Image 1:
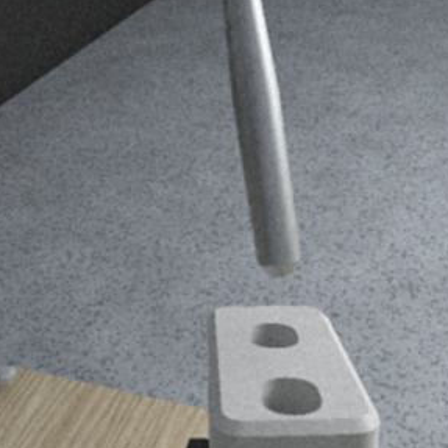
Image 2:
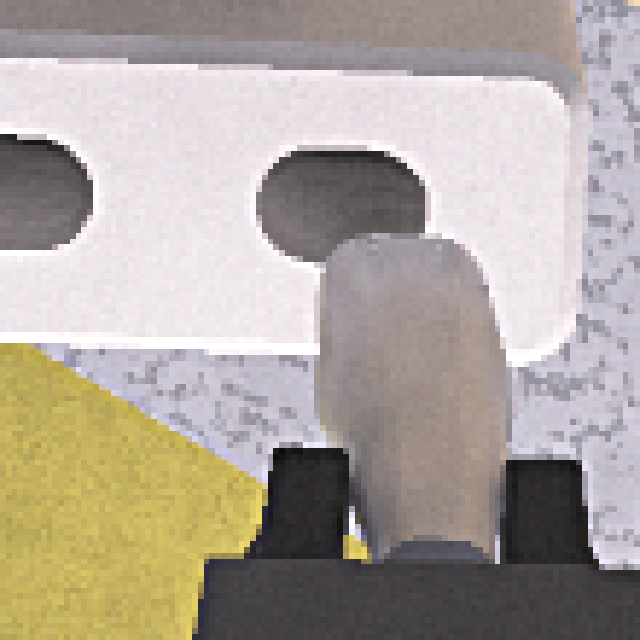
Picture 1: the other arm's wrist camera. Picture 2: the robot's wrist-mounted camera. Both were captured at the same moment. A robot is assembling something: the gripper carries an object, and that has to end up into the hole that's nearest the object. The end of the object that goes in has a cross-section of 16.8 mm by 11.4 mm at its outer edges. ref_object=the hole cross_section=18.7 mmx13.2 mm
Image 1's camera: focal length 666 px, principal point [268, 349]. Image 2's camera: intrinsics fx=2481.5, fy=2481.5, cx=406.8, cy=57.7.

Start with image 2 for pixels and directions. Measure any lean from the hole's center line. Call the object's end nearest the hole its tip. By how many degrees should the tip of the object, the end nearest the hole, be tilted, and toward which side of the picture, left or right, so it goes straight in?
2° to the right

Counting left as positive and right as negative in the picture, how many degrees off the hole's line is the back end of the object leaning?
-2°

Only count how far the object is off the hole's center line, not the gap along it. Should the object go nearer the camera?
Yes

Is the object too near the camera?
No

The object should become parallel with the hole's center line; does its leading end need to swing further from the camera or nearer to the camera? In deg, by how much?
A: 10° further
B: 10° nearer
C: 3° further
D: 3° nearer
B

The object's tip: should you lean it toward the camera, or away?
toward
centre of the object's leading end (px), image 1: [280, 272]
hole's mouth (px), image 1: [273, 335]
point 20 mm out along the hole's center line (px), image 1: [275, 262]
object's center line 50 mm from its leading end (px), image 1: [251, 74]
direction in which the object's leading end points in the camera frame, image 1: [0.15, 0.92, 0.36]
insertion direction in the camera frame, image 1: [-0.03, 0.92, 0.39]
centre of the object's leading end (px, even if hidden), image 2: [401, 281]
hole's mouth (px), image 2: [342, 206]
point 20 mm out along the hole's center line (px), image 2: [332, 275]
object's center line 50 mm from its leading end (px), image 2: [416, 410]
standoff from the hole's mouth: 16 mm
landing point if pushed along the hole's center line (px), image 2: [405, 228]
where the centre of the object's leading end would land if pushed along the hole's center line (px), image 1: [278, 326]

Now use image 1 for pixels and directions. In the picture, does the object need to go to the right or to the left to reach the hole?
It needs to go to the left.

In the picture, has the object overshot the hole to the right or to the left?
It has overshot to the right.

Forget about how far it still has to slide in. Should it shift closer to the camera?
Yes
